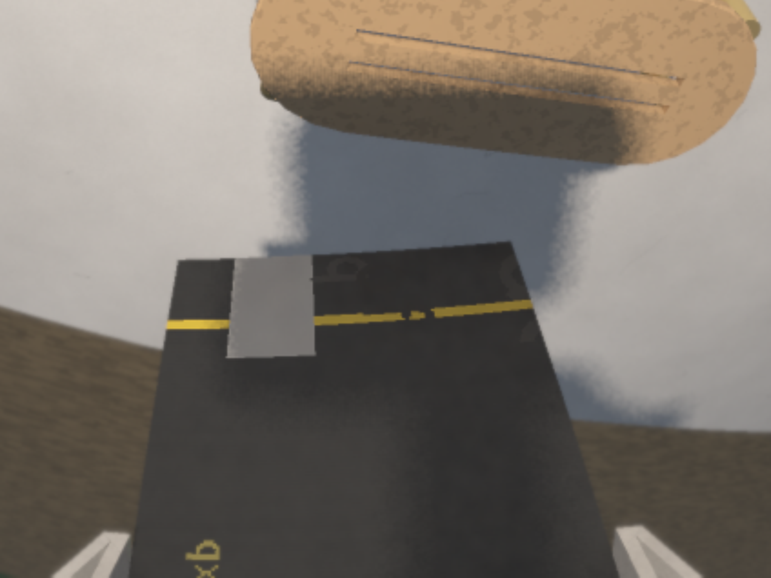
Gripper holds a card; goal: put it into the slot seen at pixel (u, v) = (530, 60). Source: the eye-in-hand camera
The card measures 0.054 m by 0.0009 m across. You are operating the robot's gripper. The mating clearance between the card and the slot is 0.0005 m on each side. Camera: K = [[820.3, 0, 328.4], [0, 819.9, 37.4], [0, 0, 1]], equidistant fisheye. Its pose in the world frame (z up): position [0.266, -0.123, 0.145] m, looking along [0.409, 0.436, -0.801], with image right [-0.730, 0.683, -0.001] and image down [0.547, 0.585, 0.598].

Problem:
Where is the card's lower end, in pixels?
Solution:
(345, 254)

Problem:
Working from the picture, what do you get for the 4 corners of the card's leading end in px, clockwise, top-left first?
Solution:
(186, 258), (502, 240), (502, 245), (187, 262)

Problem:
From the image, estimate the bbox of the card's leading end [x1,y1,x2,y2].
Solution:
[186, 240, 502, 262]

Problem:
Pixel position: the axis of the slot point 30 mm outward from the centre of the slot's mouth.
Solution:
(573, 206)

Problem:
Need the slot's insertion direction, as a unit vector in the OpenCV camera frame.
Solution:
[0.00, -0.60, 0.80]

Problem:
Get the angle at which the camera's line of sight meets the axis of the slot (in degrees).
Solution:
40

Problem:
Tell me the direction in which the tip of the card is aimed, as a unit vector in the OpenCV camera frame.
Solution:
[-0.04, -0.42, 0.91]

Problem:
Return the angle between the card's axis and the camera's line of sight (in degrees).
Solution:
40

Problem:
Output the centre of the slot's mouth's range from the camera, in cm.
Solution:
12.7 cm

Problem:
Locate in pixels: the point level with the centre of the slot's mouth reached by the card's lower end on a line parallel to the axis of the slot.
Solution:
(344, 187)

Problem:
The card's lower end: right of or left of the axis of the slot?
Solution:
left

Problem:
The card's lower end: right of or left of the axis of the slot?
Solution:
left

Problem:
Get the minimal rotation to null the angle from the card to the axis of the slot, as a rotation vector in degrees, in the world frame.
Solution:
[-7, 10, 0]

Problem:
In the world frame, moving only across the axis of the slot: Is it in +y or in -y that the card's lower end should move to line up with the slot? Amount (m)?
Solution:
0.001 m -y

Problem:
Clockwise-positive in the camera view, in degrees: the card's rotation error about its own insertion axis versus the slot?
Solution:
-12°

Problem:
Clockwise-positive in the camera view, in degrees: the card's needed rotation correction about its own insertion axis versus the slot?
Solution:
12°

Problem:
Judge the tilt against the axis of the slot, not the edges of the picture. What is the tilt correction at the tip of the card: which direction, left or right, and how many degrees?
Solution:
Right, 4°

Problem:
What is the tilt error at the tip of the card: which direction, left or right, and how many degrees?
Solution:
Left, 4°

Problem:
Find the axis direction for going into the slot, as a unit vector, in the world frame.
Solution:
[0.00, 0.00, -1.00]

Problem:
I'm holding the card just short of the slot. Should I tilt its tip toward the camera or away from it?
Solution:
Toward the camera.

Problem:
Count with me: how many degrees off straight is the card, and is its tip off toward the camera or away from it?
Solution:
11 degrees, away from the camera.

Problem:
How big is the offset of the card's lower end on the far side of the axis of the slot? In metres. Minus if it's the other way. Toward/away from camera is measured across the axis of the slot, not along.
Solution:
+0.022

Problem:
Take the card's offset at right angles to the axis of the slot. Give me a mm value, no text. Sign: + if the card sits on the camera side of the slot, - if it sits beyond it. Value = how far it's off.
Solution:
-22
